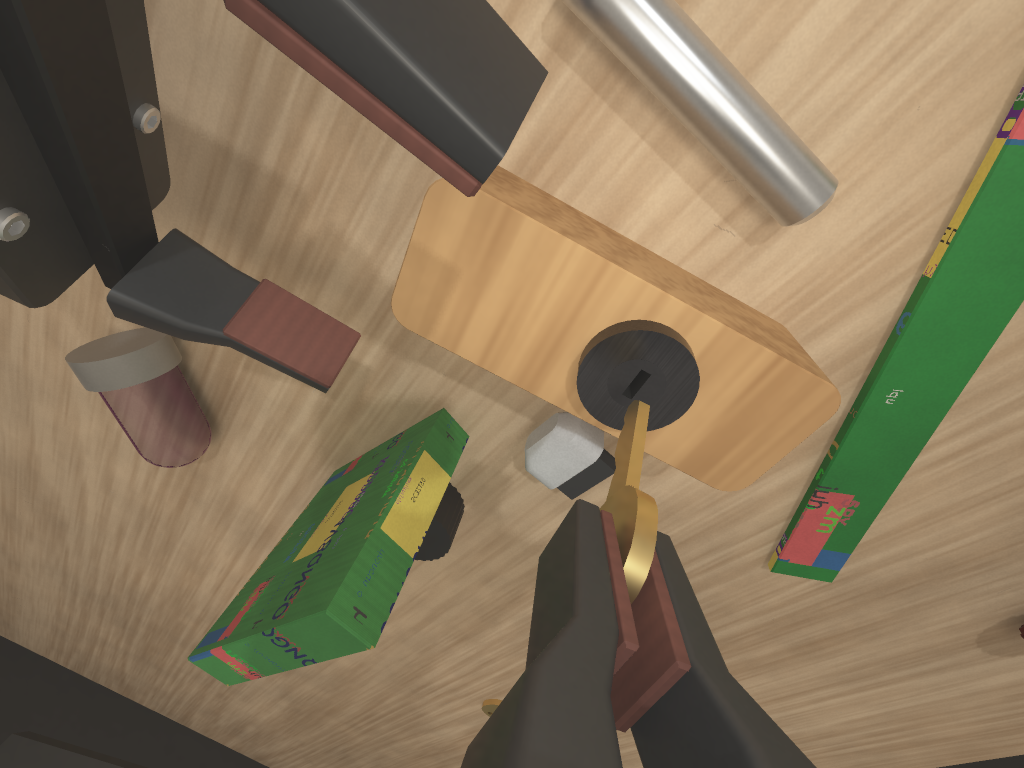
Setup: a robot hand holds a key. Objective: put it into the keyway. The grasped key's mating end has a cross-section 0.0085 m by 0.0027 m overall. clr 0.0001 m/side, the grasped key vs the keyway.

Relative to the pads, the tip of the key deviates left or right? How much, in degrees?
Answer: Right, 7°
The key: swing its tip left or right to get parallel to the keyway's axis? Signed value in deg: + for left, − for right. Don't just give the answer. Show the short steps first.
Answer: Tip at [636, 405]
30 mm back along its center line: [618, 510]
If it were straight, that would be at [644, 499]
The difference has a component of 27.3 px left
At about 5.68 px/mm, that's 27.3 / 5.68 = 4.8 mm
Its rear end leans asin(4.8 / 30) = 9° that way, so its tip points right
So: 9
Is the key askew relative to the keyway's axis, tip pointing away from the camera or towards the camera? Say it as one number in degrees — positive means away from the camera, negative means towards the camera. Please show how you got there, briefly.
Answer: If it were straight, the key would be seen about 34° from end-on
It's seen about 41° from end-on
Its rear end leans 41 - 34 = 7° away from the camera, so its tip points towards the camera
So: -7
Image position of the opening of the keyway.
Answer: [636, 384]
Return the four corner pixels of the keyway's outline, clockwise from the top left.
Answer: [641, 369], [651, 374], [631, 399], [621, 394]
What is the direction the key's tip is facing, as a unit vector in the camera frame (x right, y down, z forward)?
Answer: [0.32, -0.61, 0.73]
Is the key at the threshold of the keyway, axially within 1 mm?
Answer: No
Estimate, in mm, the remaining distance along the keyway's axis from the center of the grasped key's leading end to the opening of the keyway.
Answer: 9.6 mm
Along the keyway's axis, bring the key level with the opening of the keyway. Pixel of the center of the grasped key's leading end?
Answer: [634, 385]
